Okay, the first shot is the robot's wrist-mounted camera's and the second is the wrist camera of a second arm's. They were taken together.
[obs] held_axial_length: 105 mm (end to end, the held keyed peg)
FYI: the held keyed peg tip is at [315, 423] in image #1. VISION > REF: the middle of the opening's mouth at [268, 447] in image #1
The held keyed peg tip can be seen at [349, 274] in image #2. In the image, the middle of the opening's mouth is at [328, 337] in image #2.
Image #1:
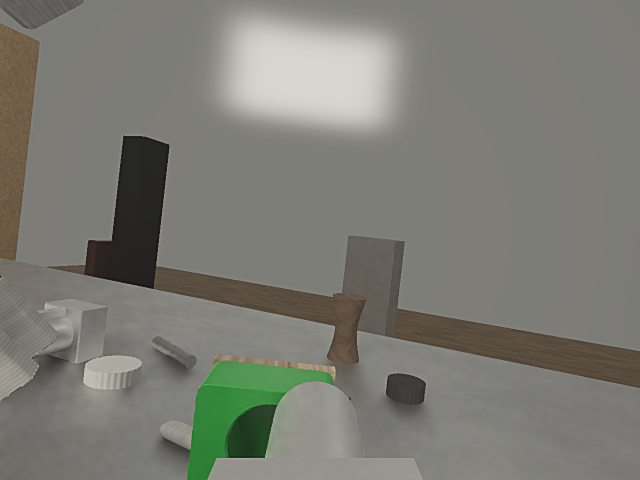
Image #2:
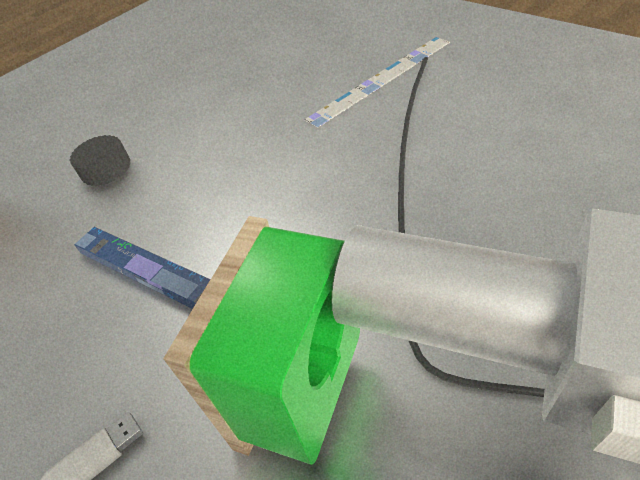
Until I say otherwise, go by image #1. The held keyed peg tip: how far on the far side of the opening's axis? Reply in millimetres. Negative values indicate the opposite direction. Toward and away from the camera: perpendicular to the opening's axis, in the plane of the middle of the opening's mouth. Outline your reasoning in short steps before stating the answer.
Image #1: tip at [315, 423], opening at [268, 447]
Image #2: tip at [349, 274], opening at [328, 337]
Let g be the gap along the axis, d the offset away from image #1's camera, and s the offset to the right in image #1
s ≈ 19.8 mm
In image #1 it looks -12.7 mm out along the axis: 0.48 g + 0.87 d - 0.09 s = -12.7
In image #2 it looks 2.3 mm out along the axis: 0.96 g + 0.25 d + 0.12 s = 2.3
Solving: g = 3.7 mm, d = -14.6 mm
=> -14.6

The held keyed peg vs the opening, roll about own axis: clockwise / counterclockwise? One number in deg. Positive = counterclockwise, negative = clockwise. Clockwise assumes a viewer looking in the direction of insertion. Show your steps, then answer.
Across its tip, its midline runs from [273, 423] to [356, 423]
Matched to the opening, that would run from [274, 418] to [356, 427]
So it's rolled about 6° counterclockwise
=> +6

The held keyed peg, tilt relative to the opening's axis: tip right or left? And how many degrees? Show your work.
Tip at [315, 423]
30 mm back along its center line: [315, 461]
If it were straight, that would be at [315, 461]
The difference has a component of 0.8 px left
At about 2.71 px/mm, that's 0.8 / 2.71 = 0.3 mm
Its tail end leans asin(0.3 / 30) = 1° that way, so its tip points right
=> Right, 1°

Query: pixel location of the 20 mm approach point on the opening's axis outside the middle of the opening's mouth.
[263, 474]

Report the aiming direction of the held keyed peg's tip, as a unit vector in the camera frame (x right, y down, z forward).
[0.00, 0.00, 1.00]

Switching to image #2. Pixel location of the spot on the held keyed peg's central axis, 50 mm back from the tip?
[489, 303]

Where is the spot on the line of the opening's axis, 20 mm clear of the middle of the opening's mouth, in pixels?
[380, 350]

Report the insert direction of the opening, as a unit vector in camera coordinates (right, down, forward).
[-0.93, -0.17, 0.33]

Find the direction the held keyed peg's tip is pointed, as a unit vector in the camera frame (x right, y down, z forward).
[-0.93, -0.18, 0.33]

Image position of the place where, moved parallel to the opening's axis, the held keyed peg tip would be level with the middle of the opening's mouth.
[340, 272]

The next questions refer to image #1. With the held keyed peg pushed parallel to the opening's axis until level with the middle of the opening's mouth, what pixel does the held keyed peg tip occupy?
[315, 419]
